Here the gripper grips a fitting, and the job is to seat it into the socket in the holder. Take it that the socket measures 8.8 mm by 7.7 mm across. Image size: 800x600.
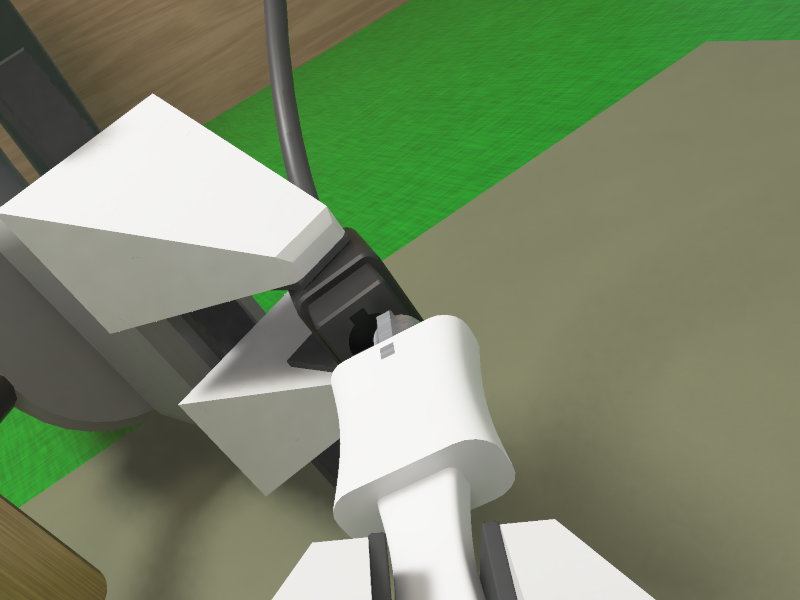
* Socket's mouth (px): (376, 339)
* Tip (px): (400, 332)
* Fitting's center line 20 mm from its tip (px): (415, 440)
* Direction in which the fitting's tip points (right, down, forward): [-0.09, -0.56, 0.82]
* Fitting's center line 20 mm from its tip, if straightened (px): (449, 400)
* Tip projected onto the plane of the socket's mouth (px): (394, 324)
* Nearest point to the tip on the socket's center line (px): (381, 347)
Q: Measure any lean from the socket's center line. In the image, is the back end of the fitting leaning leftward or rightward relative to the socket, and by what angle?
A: Leftward, 10°
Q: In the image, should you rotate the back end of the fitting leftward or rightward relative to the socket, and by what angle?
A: Rightward, 10°
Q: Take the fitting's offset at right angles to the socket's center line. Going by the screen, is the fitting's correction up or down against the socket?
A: The correction is down on the screen.
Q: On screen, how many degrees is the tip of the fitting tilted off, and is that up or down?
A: 14°, up
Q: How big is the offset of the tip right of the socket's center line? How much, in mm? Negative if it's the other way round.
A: 2.5
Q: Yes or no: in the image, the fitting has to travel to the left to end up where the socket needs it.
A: Yes
